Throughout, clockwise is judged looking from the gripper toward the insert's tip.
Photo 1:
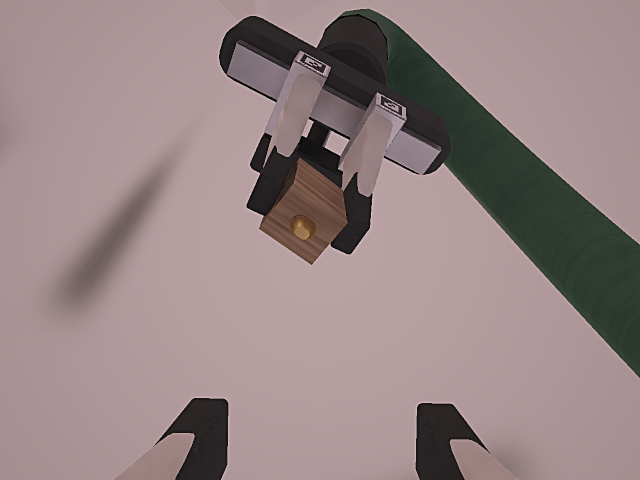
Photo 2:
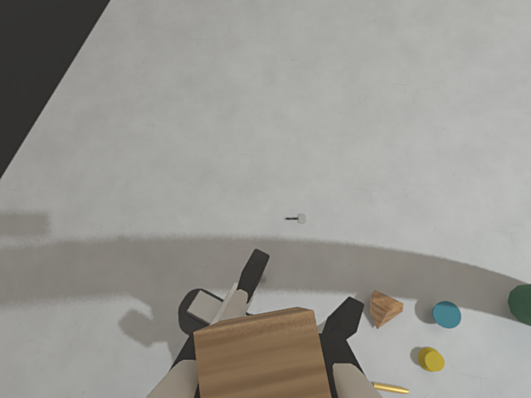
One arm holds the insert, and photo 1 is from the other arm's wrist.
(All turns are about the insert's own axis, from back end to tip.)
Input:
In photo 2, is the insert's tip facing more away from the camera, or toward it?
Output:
away
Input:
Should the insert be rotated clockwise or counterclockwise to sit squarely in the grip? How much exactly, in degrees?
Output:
11° clockwise
